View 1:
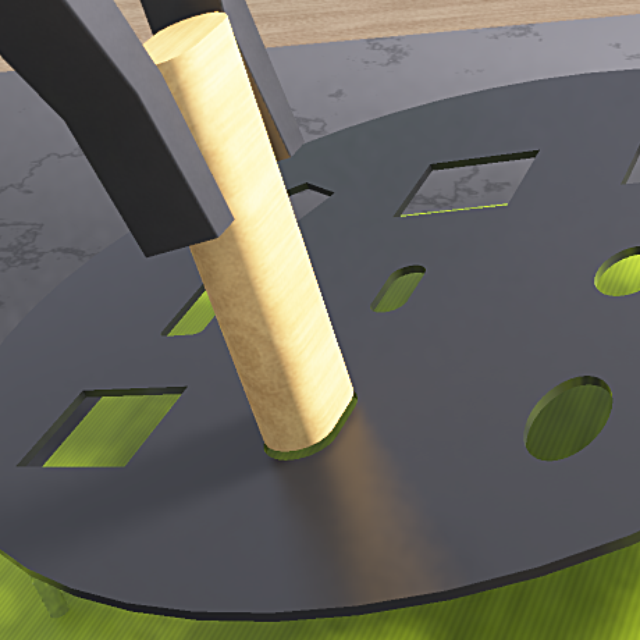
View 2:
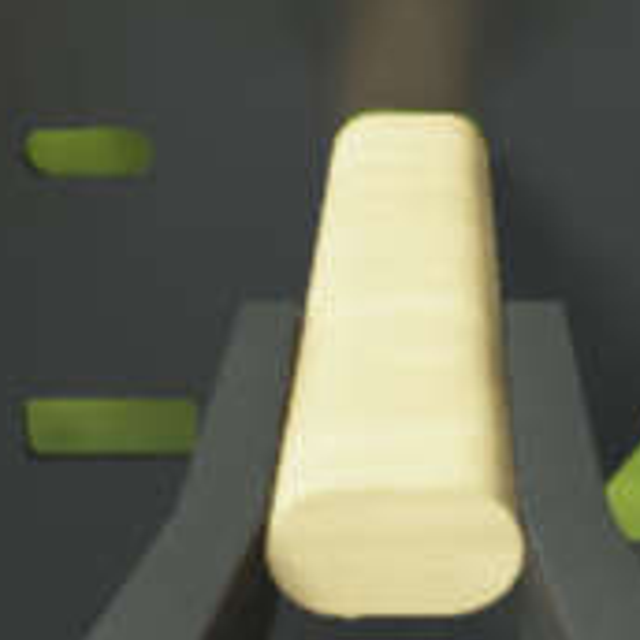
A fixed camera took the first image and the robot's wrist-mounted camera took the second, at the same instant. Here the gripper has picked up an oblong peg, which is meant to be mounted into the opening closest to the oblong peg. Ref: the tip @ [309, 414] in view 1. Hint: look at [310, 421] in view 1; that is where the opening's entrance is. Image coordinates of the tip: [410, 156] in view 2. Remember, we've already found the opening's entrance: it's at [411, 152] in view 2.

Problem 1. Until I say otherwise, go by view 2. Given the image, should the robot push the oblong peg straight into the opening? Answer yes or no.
Yes. It's lined up and straight, so push it straight in.
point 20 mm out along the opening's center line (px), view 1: [281, 339]
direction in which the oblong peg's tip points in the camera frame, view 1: [0.33, 0.81, 0.48]
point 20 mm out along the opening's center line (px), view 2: [408, 216]
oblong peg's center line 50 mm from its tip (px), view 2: [402, 353]
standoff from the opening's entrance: 1.7 mm
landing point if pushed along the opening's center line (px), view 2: [410, 152]
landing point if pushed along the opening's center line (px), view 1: [311, 421]
